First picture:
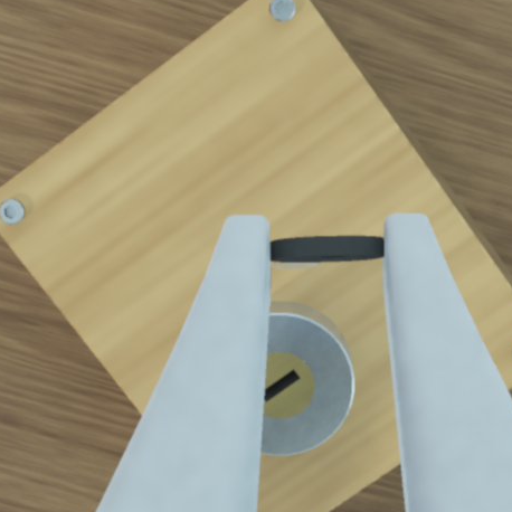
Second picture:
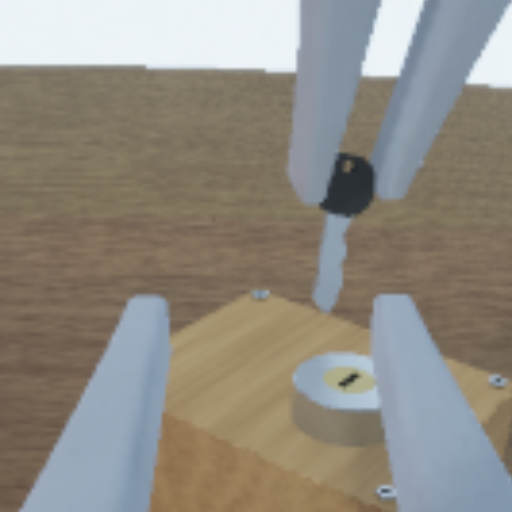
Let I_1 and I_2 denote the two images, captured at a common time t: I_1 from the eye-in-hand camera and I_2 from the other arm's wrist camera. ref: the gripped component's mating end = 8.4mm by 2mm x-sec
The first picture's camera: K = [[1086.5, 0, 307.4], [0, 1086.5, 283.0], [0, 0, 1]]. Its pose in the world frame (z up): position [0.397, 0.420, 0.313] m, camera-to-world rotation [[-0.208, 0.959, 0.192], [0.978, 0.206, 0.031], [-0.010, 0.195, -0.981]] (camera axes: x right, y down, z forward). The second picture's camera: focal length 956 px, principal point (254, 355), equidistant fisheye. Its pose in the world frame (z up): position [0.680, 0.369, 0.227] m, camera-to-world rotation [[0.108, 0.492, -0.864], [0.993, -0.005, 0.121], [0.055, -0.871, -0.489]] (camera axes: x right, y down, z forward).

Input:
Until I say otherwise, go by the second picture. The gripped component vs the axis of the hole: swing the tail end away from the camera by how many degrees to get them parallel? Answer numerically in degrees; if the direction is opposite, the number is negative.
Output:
-16.8
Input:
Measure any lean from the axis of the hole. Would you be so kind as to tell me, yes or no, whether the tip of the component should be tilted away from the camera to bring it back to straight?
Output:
Yes
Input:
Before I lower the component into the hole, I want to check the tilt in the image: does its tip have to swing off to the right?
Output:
Yes
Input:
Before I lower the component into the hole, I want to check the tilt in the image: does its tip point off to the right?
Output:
No
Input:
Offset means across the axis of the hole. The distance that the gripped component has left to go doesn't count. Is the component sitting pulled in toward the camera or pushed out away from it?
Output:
Pushed out away from the camera, 25.6 mm.
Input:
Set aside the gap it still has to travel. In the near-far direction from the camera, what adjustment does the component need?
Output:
Move it nearer the camera.
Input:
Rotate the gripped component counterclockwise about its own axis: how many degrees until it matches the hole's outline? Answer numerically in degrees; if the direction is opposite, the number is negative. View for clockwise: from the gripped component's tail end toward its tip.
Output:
+35.3
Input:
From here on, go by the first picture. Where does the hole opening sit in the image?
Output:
(280, 385)
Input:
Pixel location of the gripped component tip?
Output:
(291, 263)
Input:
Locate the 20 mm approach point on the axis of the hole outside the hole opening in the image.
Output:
(276, 415)
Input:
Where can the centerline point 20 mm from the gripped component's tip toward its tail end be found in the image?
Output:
(308, 256)
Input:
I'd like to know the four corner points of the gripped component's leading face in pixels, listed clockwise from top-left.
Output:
(285, 258), (297, 258), (298, 268), (285, 269)
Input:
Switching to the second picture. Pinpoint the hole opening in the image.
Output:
(349, 380)
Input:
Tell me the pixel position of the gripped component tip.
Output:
(324, 310)
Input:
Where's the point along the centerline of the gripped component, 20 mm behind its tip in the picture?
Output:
(335, 243)
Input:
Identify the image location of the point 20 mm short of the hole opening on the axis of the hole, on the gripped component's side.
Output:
(357, 315)
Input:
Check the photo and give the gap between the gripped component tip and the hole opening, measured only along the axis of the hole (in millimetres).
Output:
7.8
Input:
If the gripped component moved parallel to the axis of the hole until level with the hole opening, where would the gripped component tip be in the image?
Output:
(322, 333)
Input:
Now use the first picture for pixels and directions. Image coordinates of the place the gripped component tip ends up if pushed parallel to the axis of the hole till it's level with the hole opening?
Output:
(292, 257)
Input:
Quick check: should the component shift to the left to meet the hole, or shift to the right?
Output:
It should shift to the left.
